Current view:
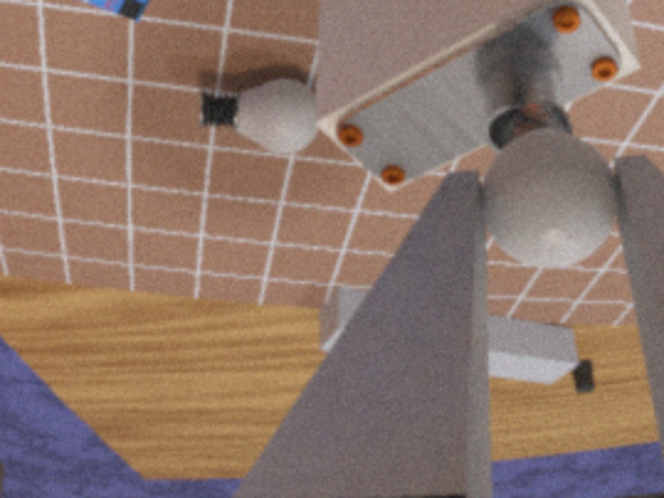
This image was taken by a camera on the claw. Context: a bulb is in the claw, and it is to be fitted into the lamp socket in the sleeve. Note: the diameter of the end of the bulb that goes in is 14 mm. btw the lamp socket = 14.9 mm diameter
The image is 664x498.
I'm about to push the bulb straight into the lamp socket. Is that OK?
No. Tilt the bulb's tail end 15 degrees to the far side, pivoting on its leading end. Move the bulb 4.7 mm left and 5.5 mm to the far side. Then push it straight in.
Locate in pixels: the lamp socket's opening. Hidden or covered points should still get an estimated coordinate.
(520, 132)
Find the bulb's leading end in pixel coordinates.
(541, 126)
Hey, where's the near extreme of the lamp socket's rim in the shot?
(519, 108)
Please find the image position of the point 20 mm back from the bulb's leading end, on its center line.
(546, 172)
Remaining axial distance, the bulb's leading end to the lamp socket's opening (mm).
4.5 mm
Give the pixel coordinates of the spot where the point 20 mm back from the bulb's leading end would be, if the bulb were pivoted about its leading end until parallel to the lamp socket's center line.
(544, 192)
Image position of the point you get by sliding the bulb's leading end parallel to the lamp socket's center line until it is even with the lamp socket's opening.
(540, 113)
